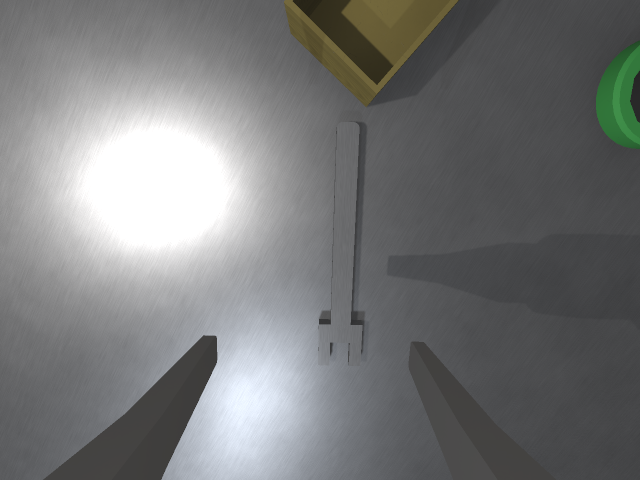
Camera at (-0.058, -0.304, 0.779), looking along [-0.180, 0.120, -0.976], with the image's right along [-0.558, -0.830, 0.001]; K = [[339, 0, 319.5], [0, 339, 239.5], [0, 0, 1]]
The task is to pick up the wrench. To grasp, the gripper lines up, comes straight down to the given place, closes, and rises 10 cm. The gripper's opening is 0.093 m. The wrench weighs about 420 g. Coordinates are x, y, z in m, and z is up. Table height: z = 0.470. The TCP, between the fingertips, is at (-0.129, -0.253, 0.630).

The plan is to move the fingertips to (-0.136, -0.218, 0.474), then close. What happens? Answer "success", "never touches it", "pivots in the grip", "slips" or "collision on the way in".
collision on the way in

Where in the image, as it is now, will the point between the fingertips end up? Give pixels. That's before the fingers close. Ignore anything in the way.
(290, 287)

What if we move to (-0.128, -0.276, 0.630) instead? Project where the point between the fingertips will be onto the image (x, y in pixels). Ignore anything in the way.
(352, 324)

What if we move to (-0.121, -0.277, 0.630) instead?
(346, 312)
